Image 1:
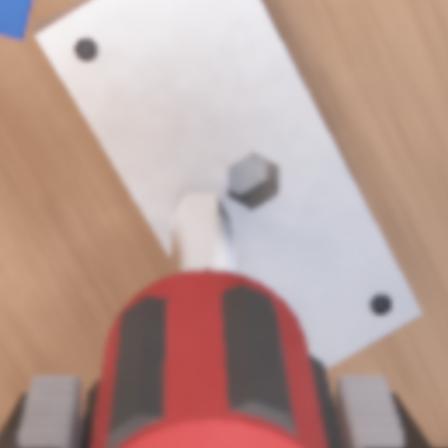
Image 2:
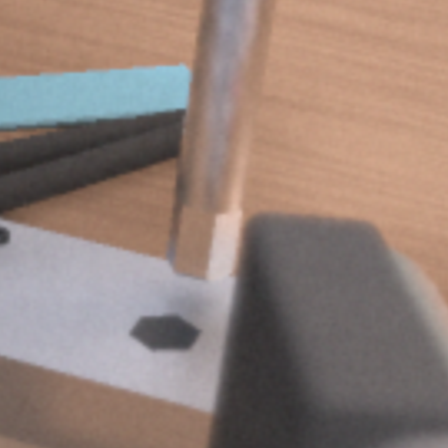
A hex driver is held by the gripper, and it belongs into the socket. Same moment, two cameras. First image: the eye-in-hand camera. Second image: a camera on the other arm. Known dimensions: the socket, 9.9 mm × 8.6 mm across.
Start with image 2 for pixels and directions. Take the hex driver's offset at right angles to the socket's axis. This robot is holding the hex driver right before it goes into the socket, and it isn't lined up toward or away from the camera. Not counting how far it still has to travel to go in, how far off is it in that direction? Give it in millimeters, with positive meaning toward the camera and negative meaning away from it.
-9.6 mm
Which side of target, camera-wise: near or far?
Far.
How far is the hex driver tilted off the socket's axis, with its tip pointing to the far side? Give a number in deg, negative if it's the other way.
-8.9
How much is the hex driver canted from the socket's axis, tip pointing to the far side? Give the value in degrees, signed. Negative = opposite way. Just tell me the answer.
-8.9
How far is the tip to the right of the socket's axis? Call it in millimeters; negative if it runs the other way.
3.6
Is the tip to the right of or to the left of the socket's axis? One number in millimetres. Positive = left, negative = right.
-3.6
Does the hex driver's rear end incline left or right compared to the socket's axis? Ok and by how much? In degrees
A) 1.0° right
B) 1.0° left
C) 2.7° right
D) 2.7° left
C
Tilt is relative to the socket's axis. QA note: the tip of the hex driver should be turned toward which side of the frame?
Right
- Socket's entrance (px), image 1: (253, 181)
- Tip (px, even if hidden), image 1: (201, 217)
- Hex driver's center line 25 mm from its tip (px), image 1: (203, 274)
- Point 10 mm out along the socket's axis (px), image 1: (265, 195)
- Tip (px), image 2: (198, 269)
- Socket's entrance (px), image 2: (165, 332)
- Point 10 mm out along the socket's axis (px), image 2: (171, 268)
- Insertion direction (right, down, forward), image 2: [-0.07, 0.88, 0.47]
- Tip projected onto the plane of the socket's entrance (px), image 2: (195, 297)
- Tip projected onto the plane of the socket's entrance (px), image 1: (196, 210)
